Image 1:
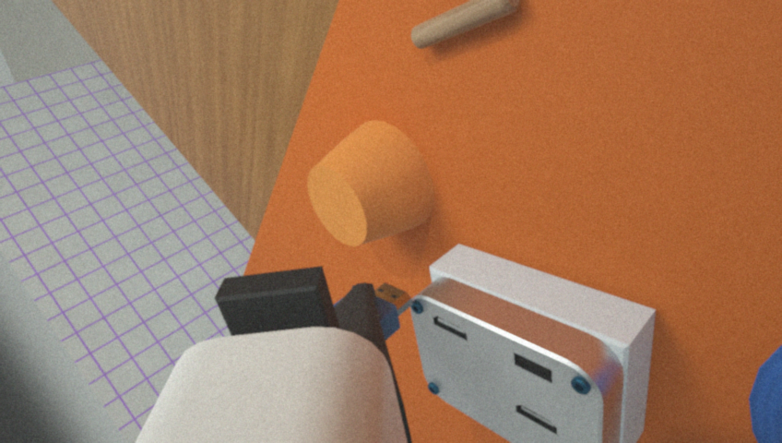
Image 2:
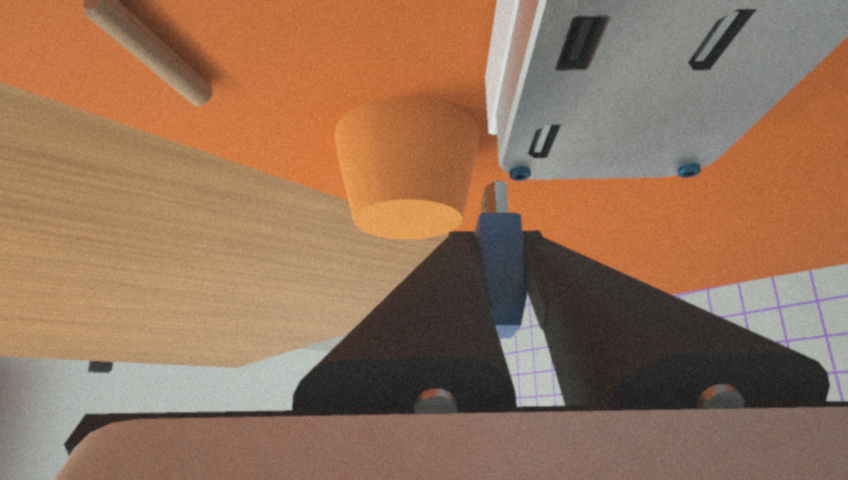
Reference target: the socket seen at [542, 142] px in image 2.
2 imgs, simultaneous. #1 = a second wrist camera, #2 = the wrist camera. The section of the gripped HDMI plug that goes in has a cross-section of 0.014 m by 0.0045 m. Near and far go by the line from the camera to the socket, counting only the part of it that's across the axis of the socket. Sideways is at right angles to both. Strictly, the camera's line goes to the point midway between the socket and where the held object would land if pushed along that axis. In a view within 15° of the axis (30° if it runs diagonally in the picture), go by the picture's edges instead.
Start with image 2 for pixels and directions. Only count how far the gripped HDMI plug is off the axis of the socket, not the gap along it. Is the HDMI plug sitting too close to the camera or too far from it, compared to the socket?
Too far
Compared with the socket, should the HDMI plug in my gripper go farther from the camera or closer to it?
It should go closer to the camera.
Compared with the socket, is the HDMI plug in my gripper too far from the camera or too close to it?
It's too far from the camera.
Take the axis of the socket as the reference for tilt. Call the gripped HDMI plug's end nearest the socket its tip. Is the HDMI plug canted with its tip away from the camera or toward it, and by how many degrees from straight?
Tip away from the camera, 2°
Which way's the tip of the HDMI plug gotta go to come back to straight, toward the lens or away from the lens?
Toward
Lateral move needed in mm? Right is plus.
12.1 mm
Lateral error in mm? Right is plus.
-12.1 mm
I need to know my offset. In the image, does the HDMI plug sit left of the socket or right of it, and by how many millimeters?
Left of it, 12.1 mm
